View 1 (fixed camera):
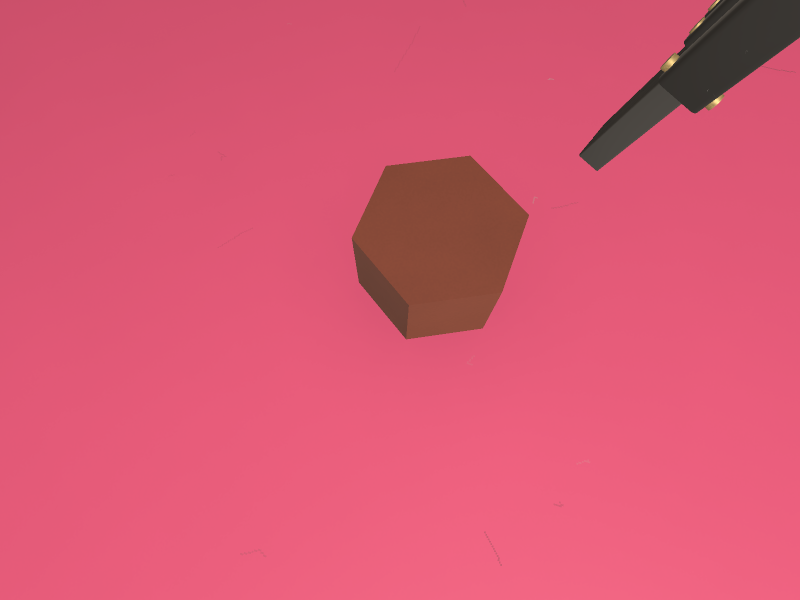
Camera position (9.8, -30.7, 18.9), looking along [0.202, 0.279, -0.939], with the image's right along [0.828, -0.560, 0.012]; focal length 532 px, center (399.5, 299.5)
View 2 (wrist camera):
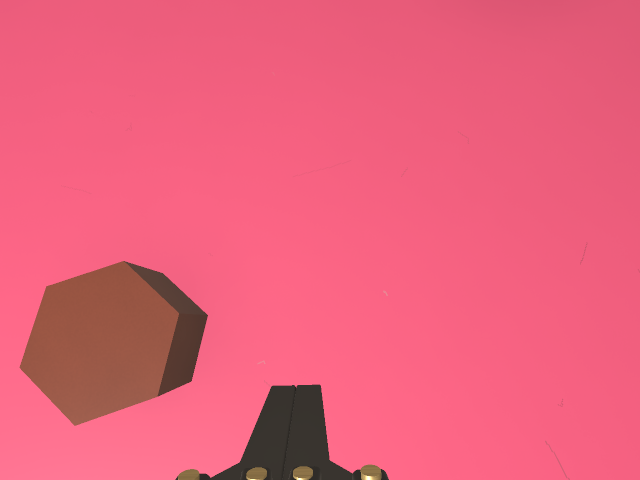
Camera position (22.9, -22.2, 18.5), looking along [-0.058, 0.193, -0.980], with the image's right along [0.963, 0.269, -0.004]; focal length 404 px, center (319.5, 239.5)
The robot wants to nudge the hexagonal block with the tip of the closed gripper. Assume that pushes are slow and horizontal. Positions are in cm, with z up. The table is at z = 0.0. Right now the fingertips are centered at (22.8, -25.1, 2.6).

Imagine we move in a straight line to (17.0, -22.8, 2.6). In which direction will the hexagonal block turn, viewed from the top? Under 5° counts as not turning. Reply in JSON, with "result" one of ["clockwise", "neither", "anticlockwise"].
{"result": "anticlockwise"}

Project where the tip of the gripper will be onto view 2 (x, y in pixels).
(169, 296)

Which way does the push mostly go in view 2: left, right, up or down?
left

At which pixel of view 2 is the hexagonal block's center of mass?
(125, 338)

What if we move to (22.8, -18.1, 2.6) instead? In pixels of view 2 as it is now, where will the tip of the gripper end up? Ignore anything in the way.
(344, 222)

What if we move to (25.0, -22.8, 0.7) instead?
(365, 350)

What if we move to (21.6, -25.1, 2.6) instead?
(267, 388)
